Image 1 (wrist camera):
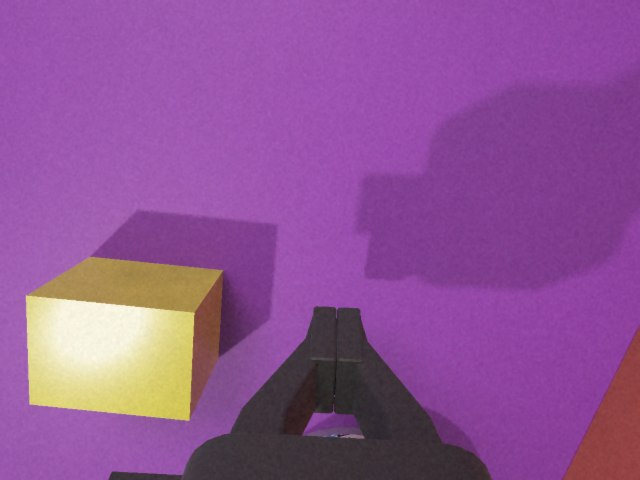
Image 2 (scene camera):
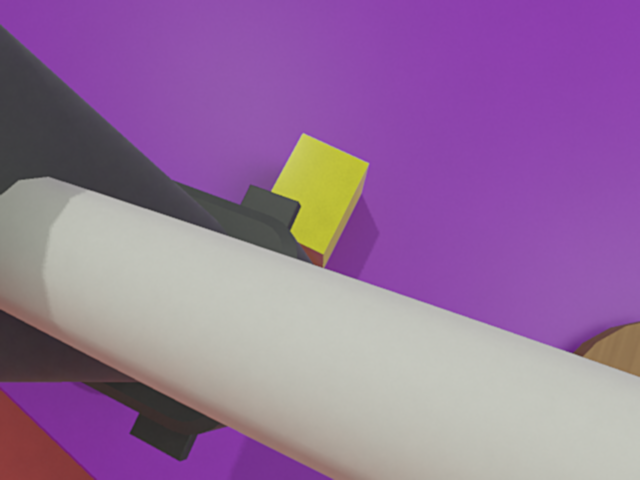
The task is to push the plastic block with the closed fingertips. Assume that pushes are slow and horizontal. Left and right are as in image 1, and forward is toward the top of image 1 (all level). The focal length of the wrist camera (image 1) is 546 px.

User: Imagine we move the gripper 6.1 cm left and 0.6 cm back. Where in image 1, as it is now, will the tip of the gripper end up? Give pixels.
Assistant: [152, 346]

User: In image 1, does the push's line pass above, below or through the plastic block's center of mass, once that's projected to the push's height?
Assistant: Through it

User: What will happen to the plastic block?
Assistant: It slides along with almost no turn.
